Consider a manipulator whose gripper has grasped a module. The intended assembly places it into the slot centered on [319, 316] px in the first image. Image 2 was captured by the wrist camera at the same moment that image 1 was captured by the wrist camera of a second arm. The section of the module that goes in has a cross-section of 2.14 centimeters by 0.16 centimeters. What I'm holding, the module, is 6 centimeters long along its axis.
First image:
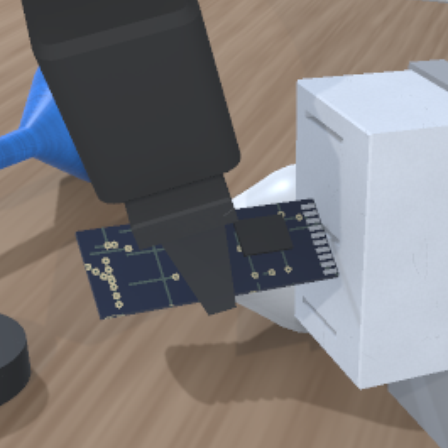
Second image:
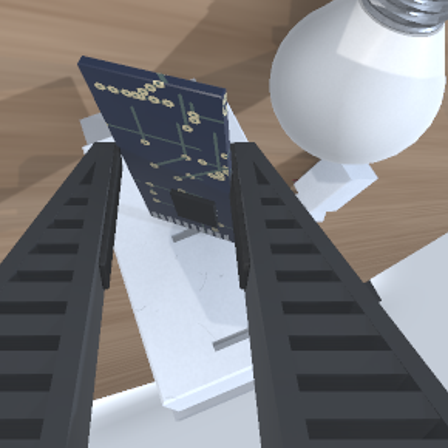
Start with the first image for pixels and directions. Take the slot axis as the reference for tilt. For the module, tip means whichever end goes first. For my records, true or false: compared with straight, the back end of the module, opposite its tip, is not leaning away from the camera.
True
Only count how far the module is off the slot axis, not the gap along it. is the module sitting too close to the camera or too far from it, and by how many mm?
too close to the camera, 16.7 mm
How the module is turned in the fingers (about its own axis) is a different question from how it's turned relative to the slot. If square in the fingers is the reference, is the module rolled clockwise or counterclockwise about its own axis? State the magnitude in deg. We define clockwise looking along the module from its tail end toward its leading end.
Clockwise, 21°
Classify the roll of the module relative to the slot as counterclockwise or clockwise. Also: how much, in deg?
Clockwise, 41°
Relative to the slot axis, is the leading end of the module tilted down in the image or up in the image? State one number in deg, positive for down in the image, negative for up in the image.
0
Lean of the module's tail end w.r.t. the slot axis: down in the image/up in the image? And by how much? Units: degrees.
0°
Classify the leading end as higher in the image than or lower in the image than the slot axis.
Higher
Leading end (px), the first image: (325, 237)
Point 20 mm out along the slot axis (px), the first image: (248, 330)
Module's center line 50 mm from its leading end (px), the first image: (129, 268)
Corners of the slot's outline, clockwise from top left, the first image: (302, 295), (336, 332), (336, 338), (302, 302)
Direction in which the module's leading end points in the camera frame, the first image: [0.86, -0.21, 0.46]
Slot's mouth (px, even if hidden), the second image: (177, 138)
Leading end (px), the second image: (193, 226)
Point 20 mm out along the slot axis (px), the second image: (168, 94)
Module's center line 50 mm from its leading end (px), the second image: (159, 113)
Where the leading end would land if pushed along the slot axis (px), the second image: (193, 228)
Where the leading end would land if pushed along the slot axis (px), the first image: (329, 237)
